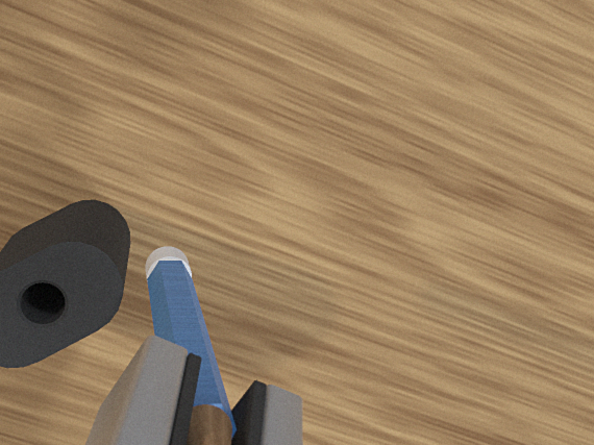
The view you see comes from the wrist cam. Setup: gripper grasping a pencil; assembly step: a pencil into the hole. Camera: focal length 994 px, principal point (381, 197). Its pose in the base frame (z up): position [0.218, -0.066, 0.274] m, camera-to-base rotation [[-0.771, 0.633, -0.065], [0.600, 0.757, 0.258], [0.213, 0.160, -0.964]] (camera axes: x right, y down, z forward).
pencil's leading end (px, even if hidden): (166, 265)
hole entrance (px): (42, 304)
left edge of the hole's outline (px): (19, 305)
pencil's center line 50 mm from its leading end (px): (184, 347)
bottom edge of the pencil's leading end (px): (167, 281)
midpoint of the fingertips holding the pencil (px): (200, 405)
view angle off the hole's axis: 16 degrees
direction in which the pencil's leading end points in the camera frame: [-0.26, -0.19, 0.95]
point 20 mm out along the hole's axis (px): (30, 331)
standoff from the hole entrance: 13.7 mm
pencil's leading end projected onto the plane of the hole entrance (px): (166, 251)
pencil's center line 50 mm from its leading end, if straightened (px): (168, 337)
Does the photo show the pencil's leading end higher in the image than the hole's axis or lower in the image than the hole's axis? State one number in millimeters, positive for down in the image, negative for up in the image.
-10.4
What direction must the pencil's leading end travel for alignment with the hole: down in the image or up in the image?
down
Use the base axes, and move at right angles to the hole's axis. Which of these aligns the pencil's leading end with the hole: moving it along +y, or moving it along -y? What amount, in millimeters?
-y, 8.1 mm
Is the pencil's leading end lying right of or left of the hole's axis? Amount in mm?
right, 26.5 mm
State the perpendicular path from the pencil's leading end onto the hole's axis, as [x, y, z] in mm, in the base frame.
[27.3, -8.1, 0.0]
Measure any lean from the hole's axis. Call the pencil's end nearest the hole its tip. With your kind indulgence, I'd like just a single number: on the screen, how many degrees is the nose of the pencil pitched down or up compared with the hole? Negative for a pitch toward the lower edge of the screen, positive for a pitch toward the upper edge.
+2°
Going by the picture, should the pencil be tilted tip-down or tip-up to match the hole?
tip-down
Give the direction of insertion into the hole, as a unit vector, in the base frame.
[0.00, 0.00, -1.00]
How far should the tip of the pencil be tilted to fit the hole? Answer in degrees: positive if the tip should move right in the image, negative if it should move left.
+3°
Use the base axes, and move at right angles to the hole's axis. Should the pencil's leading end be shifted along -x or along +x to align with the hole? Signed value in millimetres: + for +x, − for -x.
27.3
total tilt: 4 degrees
